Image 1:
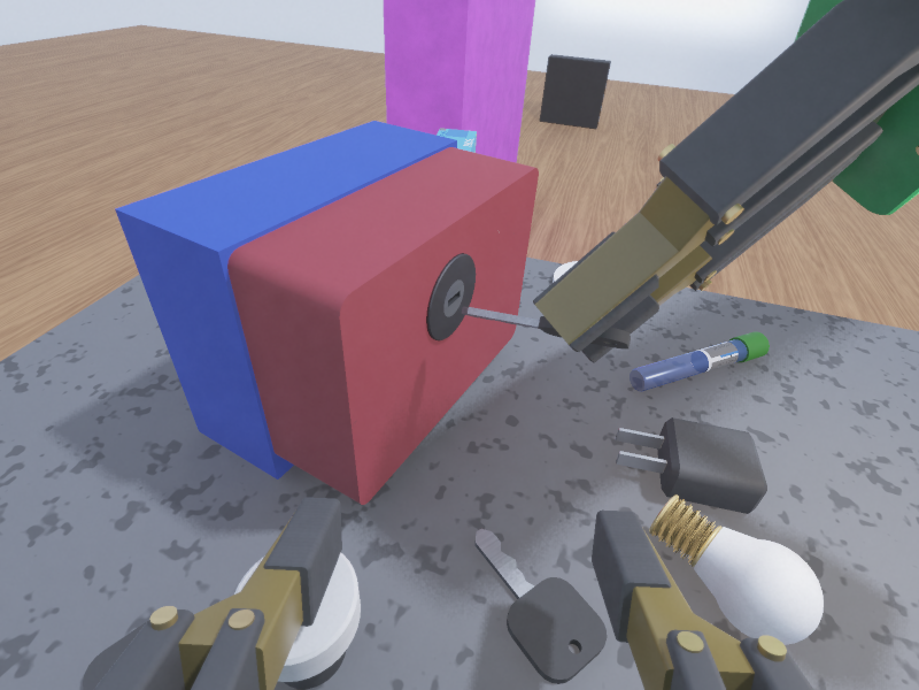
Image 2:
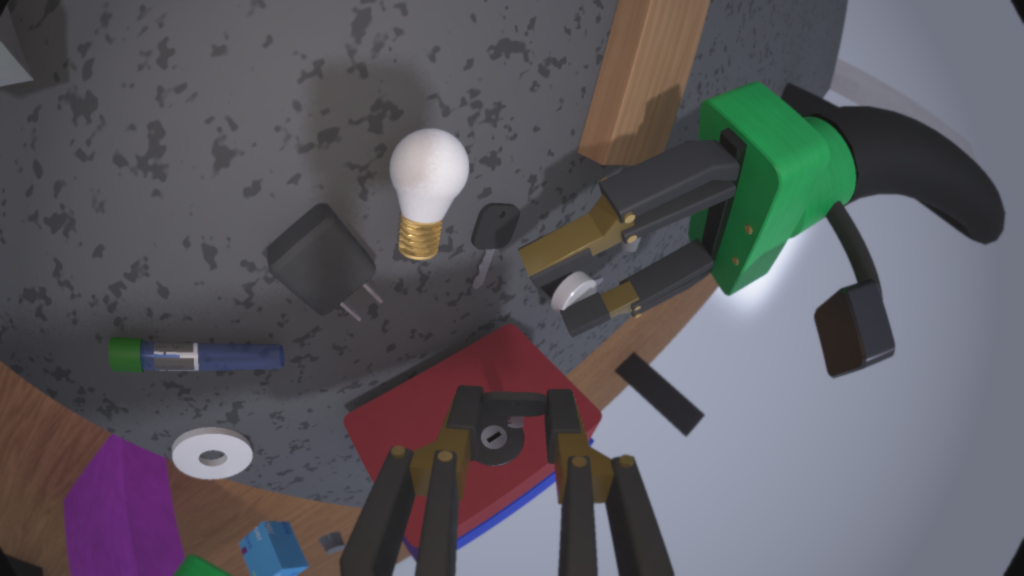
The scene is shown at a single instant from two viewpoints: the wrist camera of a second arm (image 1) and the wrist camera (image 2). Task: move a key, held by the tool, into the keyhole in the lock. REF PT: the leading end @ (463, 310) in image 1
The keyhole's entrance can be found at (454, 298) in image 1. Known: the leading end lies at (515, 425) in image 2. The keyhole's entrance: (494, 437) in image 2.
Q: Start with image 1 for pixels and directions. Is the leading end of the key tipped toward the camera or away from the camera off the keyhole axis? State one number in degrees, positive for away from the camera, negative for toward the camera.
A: -2
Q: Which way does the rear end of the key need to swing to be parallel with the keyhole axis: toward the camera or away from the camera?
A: toward
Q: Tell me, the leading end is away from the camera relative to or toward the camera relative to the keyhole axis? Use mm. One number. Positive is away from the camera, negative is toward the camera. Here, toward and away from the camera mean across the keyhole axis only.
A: -11.2
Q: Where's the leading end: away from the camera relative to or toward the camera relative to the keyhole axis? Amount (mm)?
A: toward, 11.2 mm
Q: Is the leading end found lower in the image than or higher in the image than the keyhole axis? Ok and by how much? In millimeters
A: lower, 2.7 mm
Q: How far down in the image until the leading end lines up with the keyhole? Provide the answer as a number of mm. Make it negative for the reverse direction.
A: -2.7
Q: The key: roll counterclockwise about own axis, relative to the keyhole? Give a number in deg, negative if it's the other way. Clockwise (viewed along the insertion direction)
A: -40
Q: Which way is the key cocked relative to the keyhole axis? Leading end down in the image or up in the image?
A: down
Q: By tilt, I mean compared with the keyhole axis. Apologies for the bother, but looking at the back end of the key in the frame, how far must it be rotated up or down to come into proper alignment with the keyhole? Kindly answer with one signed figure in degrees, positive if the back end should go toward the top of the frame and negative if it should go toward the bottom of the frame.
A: -9°
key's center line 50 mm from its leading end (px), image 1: (621, 339)
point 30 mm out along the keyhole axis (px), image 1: (532, 327)
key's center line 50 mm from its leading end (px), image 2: (514, 397)
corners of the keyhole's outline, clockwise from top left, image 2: (486, 439), (498, 431), (501, 434), (489, 443)
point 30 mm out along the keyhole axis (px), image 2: (491, 414)
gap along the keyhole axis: 9.6 mm
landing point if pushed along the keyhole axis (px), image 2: (515, 432)
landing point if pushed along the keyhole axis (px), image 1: (438, 301)
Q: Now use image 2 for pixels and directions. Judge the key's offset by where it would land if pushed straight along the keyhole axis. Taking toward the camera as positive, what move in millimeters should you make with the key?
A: 2.5 mm
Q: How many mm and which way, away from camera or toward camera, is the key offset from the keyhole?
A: 2.5 mm away from the camera.
